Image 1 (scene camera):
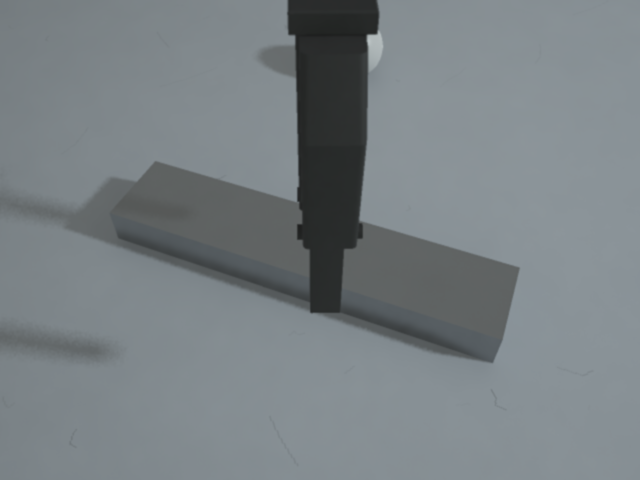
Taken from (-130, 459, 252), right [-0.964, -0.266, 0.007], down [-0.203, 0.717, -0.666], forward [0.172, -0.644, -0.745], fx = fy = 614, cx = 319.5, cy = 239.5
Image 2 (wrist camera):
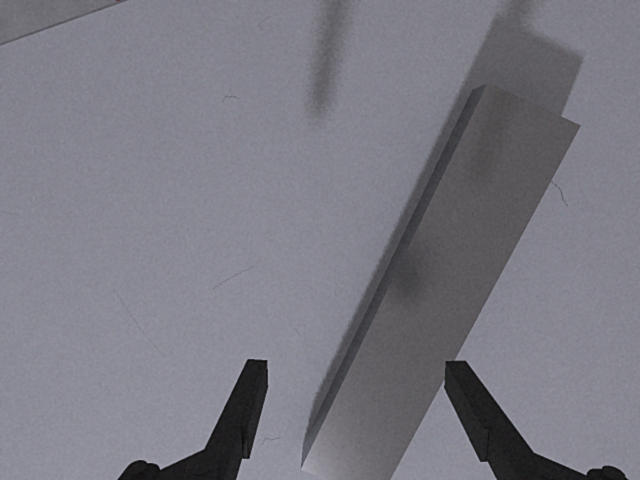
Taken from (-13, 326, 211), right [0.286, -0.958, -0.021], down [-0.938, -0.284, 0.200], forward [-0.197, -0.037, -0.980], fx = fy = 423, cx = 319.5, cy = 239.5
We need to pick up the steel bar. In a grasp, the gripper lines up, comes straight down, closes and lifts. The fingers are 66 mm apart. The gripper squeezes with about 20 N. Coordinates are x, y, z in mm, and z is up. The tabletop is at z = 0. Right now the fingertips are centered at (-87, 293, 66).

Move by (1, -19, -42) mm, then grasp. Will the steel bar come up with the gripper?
No.
